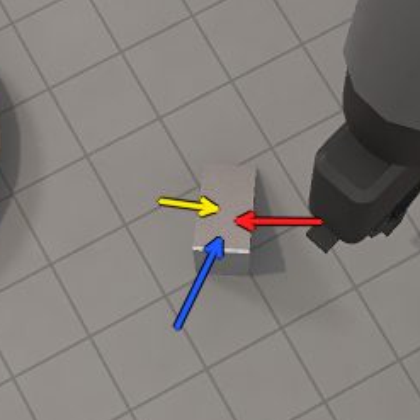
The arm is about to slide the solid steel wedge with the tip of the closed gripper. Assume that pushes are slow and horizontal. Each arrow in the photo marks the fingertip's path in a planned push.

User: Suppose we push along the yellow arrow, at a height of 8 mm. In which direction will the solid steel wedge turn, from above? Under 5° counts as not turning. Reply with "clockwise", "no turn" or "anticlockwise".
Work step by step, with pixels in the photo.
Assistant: The push goes from [161, 201] to [215, 208].
In the photo, it goes mostly right.
The center of mass is at [224, 227].
The push's line passes above the center of mass.
Pushing right, above the center of mass, turns it clockwise.
Answer: clockwise
